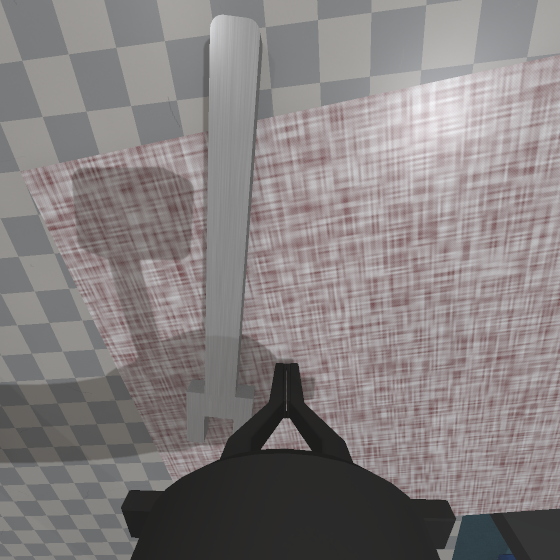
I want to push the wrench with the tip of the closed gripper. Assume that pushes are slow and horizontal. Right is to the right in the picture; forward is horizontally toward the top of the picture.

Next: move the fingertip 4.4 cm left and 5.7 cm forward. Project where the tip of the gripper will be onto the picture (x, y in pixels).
[199, 277]

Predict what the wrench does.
It slides along with almost no turn.

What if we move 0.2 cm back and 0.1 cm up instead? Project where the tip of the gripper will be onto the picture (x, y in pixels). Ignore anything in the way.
[286, 376]

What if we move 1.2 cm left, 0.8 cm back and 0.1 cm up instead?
[266, 383]
